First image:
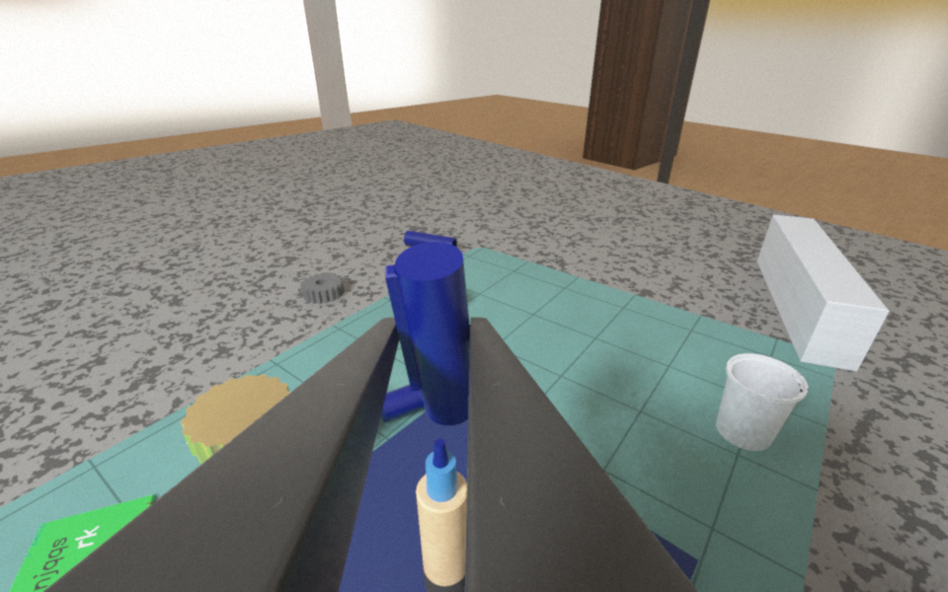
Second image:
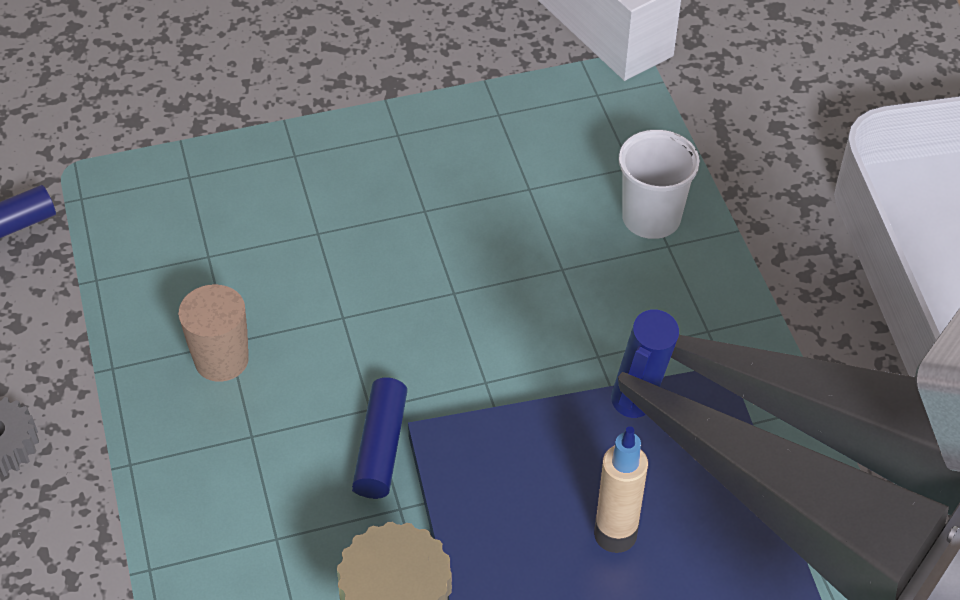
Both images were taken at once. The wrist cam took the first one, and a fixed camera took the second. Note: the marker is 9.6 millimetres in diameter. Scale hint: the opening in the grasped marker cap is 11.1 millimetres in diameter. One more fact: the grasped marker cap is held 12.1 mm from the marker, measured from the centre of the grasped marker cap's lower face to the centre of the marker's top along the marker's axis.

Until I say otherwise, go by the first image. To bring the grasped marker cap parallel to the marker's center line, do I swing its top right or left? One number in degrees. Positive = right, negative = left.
4
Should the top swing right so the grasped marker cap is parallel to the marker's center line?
yes
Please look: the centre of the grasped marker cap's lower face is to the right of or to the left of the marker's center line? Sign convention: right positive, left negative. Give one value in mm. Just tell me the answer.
3.6
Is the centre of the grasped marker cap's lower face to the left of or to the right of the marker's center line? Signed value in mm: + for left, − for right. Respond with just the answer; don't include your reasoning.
-3.6
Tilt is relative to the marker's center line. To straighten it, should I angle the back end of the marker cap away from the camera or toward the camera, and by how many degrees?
Away from the camera, 8 degrees
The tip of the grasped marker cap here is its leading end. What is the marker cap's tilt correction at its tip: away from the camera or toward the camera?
The tip needs 8° toward the camera.
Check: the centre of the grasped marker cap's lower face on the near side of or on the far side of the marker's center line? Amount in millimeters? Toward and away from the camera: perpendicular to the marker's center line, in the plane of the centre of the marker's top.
far side, 2.2 mm
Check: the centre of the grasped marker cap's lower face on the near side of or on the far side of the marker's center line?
far side
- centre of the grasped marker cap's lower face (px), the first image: (451, 404)
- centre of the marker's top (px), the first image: (439, 442)
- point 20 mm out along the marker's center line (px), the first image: (436, 388)
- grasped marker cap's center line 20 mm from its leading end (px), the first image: (443, 352)
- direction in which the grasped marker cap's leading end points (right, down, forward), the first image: [0.07, 0.78, 0.62]
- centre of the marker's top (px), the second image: (630, 429)
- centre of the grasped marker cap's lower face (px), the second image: (632, 399)
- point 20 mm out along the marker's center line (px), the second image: (634, 395)
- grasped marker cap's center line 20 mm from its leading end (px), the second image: (641, 370)
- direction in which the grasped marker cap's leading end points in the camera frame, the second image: [-0.08, 0.51, 0.86]
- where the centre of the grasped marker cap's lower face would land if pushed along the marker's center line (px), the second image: (629, 419)
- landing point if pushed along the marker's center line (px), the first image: (452, 435)
